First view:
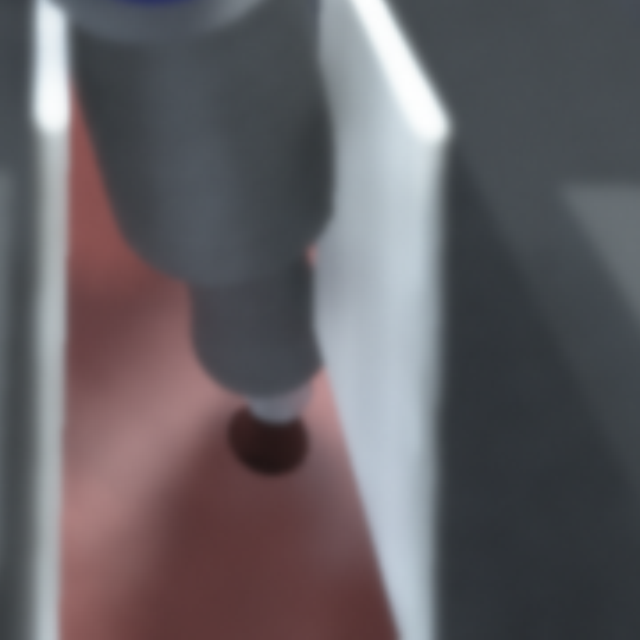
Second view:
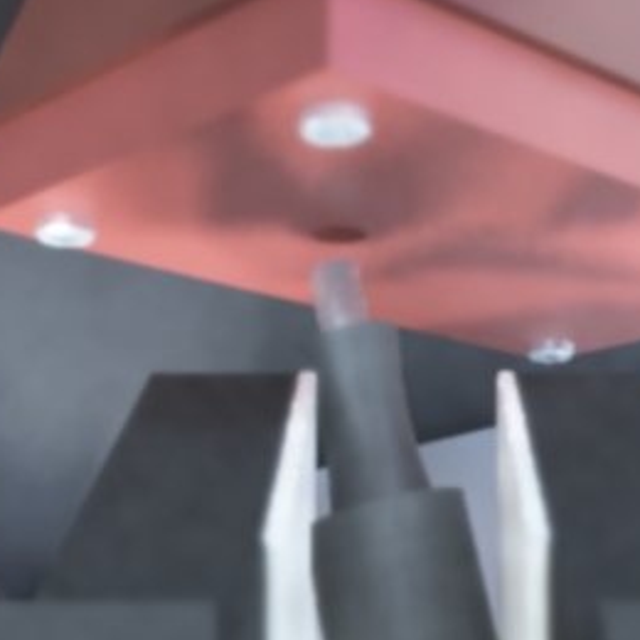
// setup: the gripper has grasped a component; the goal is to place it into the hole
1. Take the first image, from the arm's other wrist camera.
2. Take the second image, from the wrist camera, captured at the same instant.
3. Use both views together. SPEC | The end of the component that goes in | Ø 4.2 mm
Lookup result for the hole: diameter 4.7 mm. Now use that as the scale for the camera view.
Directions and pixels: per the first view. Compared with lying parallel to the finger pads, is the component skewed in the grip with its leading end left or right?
right

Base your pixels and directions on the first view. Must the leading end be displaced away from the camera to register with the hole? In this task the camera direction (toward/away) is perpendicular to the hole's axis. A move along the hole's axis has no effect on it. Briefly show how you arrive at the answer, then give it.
The first view: leading end at (279, 389), hole at (268, 436)
The second view: leading end at (332, 267), hole at (339, 235)
Let g be the gap along the axis, d the offset away from the first view's camera, and s the offset to the right in the first view
s ≈ 0.3 mm
In the first view it looks 2.6 mm out along the axis: 0.53 g + 0.85 d = 2.6
In the second view it looks 2.6 mm out along the axis: 0.96 g + 0.29 d - 0.05 s = 2.6
Solving: g = 2.2 mm, d = 1.7 mm
Answer: no

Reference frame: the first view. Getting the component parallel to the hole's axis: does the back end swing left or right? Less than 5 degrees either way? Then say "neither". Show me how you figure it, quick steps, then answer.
Leading end at (279, 389)
30 mm back along its center line: (191, 50)
If it were straight, that would be at (324, 42)
The difference has a component of 130.4 px left
At about 19.65 px/mm, that's 130.4 / 19.65 = 6.6 mm
Its back end leans asin(6.6 / 30) = 13° that way, so its leading end points right
Answer: right

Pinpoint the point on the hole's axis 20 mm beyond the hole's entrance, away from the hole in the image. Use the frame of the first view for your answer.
(296, 220)

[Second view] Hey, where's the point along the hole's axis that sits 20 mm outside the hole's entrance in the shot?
(333, 490)

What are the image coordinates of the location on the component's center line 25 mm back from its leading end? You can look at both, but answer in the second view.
(399, 586)

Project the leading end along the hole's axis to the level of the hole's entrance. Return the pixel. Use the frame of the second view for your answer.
(333, 241)

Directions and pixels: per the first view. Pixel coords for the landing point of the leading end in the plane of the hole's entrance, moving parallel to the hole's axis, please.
(276, 412)
